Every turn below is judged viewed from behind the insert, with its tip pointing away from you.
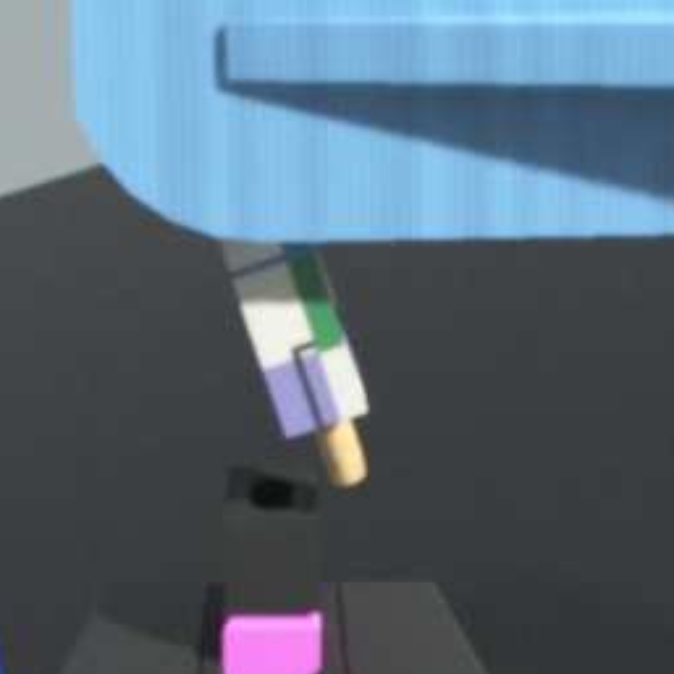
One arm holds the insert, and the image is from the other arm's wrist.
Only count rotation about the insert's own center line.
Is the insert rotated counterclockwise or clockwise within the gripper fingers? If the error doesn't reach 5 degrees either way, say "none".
none
